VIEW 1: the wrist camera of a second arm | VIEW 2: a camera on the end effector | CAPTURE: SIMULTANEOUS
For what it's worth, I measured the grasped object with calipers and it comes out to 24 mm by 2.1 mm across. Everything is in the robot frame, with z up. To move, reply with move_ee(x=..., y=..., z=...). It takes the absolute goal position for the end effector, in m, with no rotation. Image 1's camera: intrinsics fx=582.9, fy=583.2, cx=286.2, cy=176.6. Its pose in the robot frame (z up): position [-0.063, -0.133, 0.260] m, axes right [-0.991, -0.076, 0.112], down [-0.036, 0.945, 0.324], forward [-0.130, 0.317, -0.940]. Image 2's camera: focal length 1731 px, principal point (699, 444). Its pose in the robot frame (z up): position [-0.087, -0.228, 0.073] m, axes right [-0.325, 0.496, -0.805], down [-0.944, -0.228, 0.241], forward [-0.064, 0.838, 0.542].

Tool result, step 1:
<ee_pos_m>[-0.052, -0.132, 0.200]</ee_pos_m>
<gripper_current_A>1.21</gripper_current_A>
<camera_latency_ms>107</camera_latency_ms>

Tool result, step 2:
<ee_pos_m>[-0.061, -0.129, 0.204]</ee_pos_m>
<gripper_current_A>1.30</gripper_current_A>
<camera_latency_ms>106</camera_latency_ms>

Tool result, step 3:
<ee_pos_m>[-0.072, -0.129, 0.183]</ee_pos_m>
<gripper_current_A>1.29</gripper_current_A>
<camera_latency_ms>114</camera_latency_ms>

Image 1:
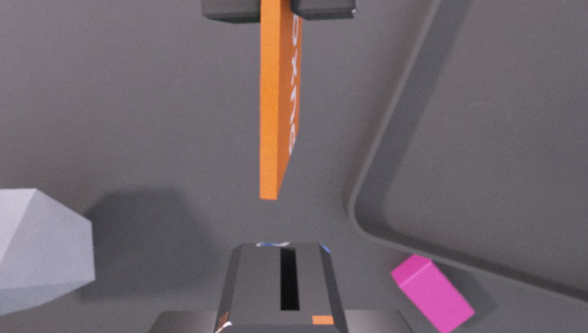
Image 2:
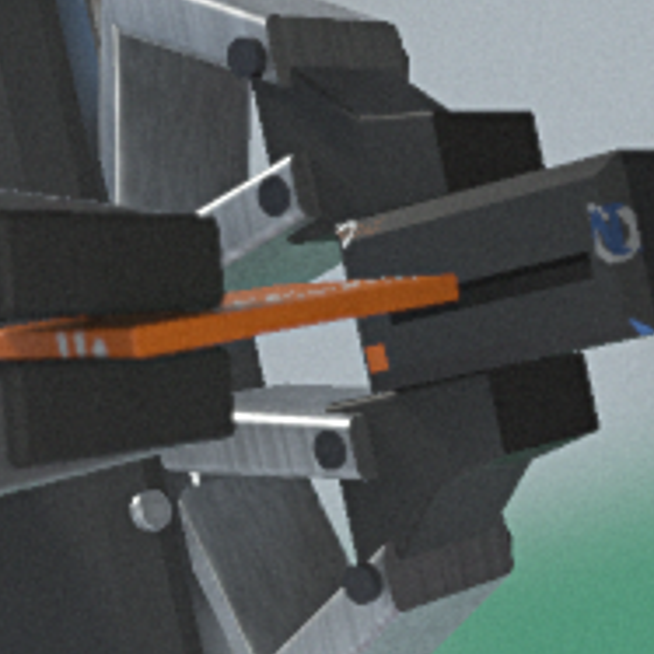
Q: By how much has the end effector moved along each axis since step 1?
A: [-0.020, 0.003, -0.017]

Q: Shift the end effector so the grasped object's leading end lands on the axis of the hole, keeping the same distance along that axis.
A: move_ee(x=-0.073, y=-0.129, z=0.182)

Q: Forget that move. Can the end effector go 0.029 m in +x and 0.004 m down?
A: move_ee(x=-0.043, y=-0.129, z=0.179)
